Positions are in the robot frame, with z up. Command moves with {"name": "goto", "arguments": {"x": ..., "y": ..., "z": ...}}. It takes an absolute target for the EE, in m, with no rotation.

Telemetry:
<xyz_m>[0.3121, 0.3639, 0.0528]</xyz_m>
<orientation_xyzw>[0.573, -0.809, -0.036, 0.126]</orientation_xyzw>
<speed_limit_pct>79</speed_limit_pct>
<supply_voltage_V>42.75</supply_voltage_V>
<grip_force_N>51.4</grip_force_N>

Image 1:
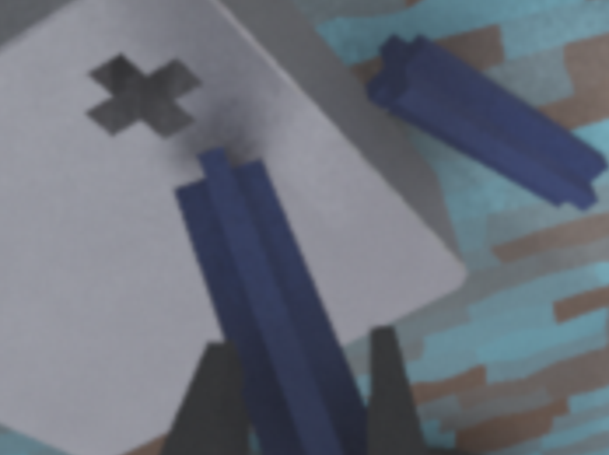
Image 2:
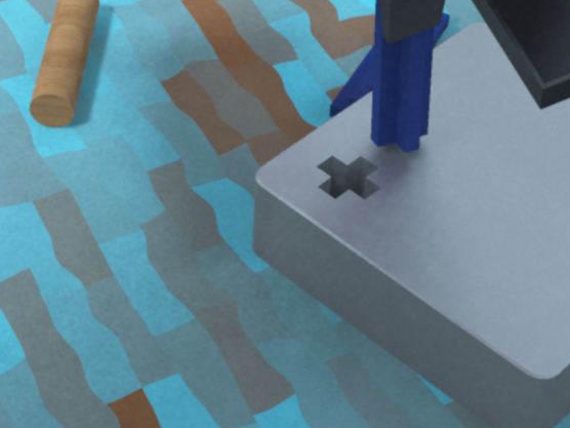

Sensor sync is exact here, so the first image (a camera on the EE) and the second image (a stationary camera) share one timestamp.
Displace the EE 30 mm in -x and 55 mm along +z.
{"name": "goto", "arguments": {"x": 0.2821, "y": 0.3639, "z": 0.1078}}
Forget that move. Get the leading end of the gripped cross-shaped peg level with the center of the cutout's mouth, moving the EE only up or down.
{"name": "goto", "arguments": {"x": 0.3121, "y": 0.3639, "z": 0.0508}}
